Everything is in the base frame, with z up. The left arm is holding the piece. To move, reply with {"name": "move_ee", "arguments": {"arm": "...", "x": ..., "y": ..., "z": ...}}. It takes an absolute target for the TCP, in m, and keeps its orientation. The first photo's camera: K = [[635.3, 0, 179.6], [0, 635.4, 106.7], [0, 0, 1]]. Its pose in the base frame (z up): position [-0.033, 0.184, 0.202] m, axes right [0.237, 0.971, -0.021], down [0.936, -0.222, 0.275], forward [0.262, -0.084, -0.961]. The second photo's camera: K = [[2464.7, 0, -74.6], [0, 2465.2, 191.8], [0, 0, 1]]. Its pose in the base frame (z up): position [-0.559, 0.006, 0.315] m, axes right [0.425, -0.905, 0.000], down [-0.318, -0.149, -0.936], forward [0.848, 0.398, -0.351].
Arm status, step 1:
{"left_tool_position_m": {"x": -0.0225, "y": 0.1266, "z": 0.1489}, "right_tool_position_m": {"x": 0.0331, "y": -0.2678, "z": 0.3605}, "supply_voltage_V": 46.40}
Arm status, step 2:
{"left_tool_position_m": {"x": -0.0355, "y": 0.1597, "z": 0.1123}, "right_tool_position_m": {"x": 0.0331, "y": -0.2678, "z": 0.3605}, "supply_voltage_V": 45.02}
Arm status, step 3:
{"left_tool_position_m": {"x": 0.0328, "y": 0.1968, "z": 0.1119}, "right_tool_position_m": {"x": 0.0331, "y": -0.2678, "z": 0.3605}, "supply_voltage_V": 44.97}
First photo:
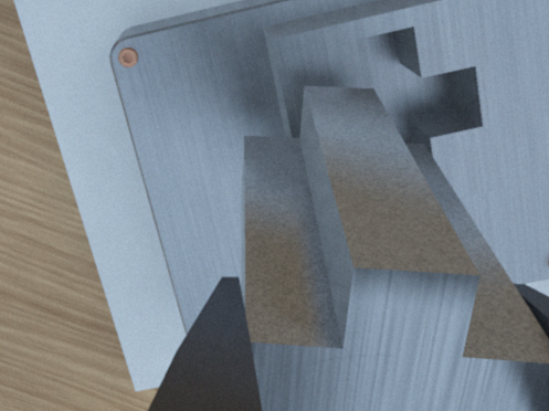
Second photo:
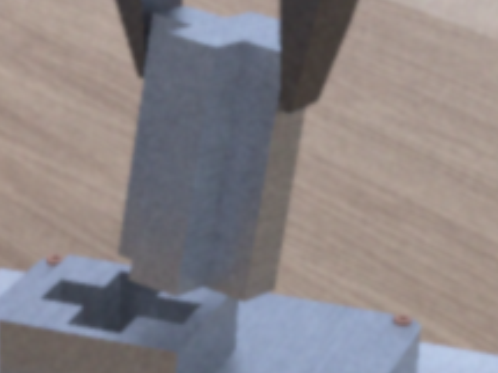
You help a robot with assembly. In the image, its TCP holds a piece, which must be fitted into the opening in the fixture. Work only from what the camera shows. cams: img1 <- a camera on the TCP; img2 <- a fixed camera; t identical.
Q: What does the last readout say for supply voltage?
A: 44.97 V
